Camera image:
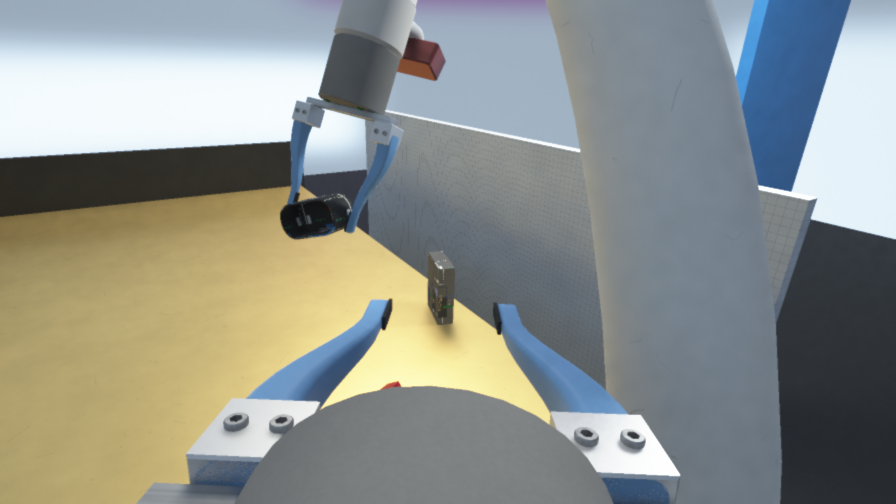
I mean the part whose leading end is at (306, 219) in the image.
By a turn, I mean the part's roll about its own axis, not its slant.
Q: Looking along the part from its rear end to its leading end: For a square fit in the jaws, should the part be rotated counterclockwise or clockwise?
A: counterclockwise
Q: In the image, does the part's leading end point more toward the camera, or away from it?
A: toward
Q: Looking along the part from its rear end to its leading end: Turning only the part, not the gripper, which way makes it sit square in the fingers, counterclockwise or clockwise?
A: counterclockwise
